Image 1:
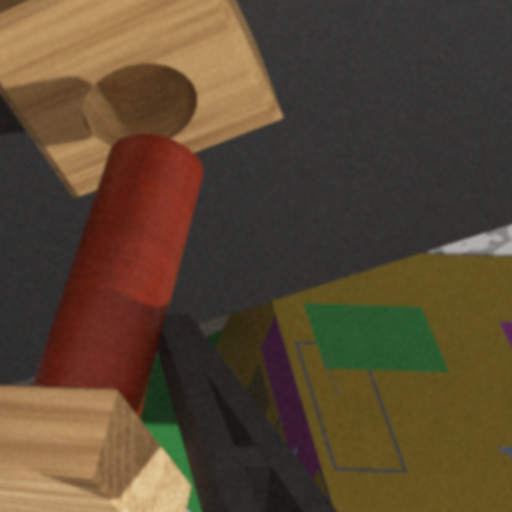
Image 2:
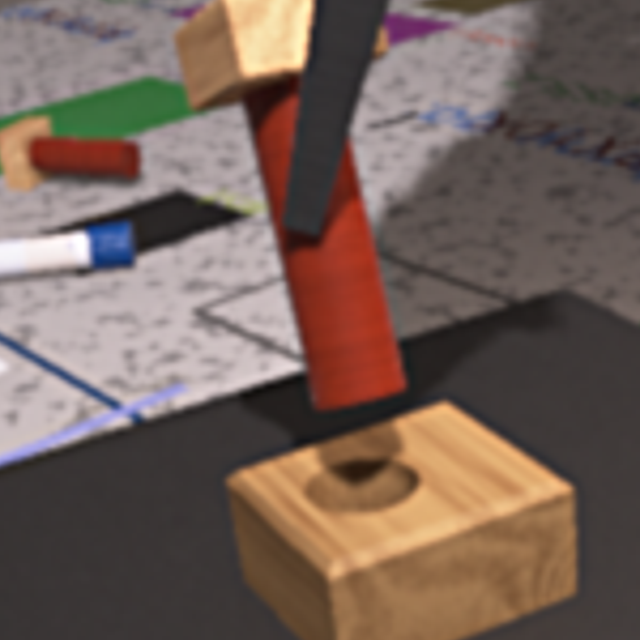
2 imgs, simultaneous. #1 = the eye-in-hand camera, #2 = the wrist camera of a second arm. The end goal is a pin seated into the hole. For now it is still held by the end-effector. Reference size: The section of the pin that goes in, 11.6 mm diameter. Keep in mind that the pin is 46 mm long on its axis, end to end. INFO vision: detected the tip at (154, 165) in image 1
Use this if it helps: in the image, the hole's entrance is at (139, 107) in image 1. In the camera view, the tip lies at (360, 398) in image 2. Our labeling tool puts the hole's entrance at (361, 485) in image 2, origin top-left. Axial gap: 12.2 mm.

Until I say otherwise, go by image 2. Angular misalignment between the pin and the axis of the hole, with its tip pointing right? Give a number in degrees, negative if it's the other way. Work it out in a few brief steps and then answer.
Tip at (360, 398)
30 mm back along its center line: (302, 147)
If it were straight, that would be at (330, 152)
The difference has a component of 27.9 px left
At about 8.68 px/mm, that's 27.9 / 8.68 = 3.2 mm
Its tail end leans asin(3.2 / 30) = 6° that way, so its tip points right
Answer: +6
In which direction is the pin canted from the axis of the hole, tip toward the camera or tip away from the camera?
Toward
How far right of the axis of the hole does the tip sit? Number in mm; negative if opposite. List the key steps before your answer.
Tip at (360, 398), hole at (361, 485)
Gap along the axis ≈ 12.2 mm
Pushed straight in, it lands at (370, 484)
Its miss has a component of 8.7 px right
Scale that way ≈ 7.77 px/mm
Offset = 8.7 / 7.77 = 1.1 mm
Answer: +1.1
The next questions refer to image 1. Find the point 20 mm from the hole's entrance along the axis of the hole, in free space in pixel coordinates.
(164, 217)
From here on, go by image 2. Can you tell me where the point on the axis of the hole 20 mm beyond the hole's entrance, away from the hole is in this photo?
(343, 339)
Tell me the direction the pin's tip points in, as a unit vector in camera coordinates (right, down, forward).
[0.22, 0.94, 0.26]
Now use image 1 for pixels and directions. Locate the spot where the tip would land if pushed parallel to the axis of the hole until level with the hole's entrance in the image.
(140, 101)
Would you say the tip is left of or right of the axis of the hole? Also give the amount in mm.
0.3 mm right
